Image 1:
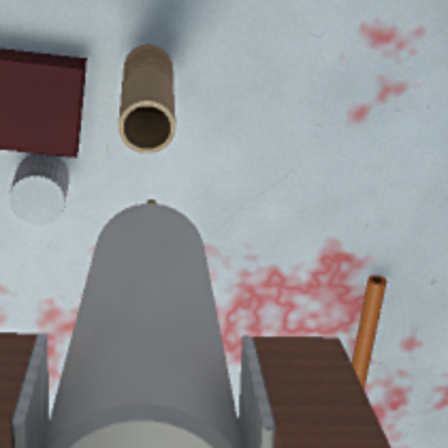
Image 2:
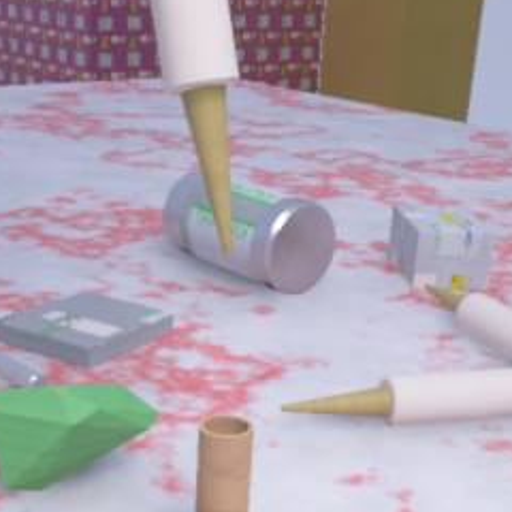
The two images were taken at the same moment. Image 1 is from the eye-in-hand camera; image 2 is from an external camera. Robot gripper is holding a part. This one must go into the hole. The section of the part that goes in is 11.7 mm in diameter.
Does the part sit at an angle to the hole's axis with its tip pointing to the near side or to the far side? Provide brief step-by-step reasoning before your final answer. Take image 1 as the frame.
If it were straight, the part would be seen about 30° from end-on
It's seen about 12° from end-on
Its rear end leans 30 - 12 = 18° to the near side, so its tip points to the far side
So: Far side
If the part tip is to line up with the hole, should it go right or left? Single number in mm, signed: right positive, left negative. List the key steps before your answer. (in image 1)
Tip at (151, 204), hole at (147, 127)
Gap along the axis ≈ 47.0 mm
Pushed straight in, it lands at (152, 114)
Its miss has a component of 5.1 px right
Scale that way ≈ 3.81 px/mm
Offset = 5.1 / 3.81 = 1.3 mm
So: -1.3
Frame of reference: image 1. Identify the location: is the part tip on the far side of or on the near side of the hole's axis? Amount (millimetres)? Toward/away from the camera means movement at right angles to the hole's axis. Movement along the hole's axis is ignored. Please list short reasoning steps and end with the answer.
Image 1: tip at (151, 204), hole at (147, 127)
Image 2: tip at (228, 253), hole at (226, 425)
Let g be the gap along the axis, d the offset away from image 1's camera, and s the offset to the right in image 1
s ≈ 1.3 mm
In image 1 it looks 16.3 mm out along the axis: 0.42 g + 0.91 d - 0.01 s = 16.3
In image 2 it looks 44.3 mm out along the axis: 0.91 g - 0.31 d + 0.28 s = 44.3
Solving: g = 47.0 mm, d = -3.8 mm
So: Near side, 3.8 mm
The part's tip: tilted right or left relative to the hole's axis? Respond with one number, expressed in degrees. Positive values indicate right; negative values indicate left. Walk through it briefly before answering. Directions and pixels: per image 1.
Tip at (151, 204)
50 mm back along its center line: (149, 271)
If it were straight, that would be at (150, 354)
The difference has a component of 2.3 px left
At about 6.13 px/mm, that's 2.3 / 6.13 = 0.4 mm
Its rear end leans asin(0.4 / 50) = 0° that way
So: 0
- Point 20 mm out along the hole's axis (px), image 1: (146, 162)
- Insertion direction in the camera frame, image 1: [-0.01, -0.48, 0.88]
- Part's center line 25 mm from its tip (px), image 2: (213, 154)
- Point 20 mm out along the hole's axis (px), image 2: (229, 357)
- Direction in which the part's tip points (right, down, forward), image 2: [0.16, 0.96, 0.22]
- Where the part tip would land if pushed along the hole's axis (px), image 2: (220, 419)
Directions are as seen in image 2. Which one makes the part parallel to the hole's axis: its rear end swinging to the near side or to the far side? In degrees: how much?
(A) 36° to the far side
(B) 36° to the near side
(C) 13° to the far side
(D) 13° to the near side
D
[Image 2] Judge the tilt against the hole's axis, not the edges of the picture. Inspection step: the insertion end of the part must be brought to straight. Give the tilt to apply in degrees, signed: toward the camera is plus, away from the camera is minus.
-13°
